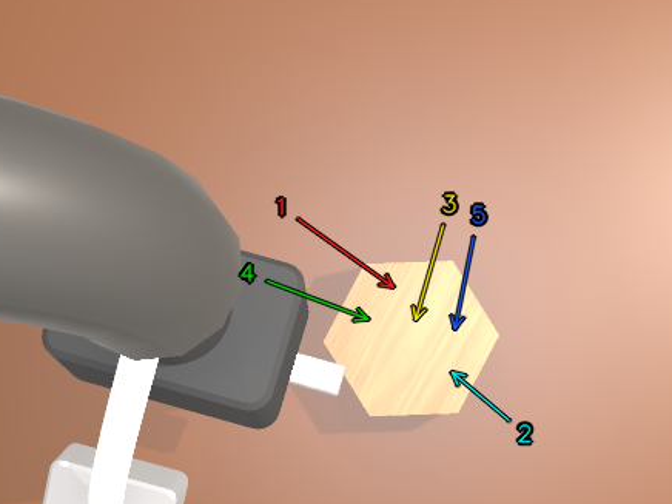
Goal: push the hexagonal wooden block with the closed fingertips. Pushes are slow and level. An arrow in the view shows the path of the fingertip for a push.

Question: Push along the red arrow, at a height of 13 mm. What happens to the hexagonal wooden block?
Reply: It slides, and turns clockwise by about 10° (seen from above).
